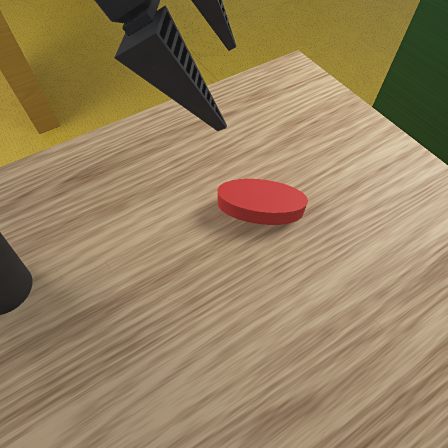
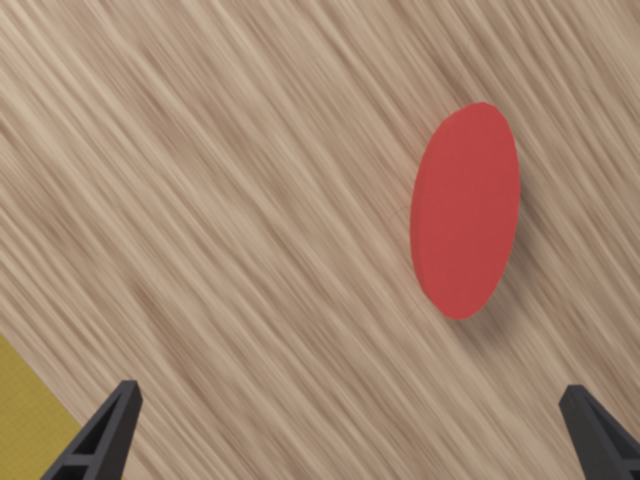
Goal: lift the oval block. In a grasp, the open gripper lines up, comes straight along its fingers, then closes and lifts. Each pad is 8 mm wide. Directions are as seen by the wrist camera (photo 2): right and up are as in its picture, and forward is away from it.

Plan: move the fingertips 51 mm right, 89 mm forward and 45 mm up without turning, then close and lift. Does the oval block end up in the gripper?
Yes
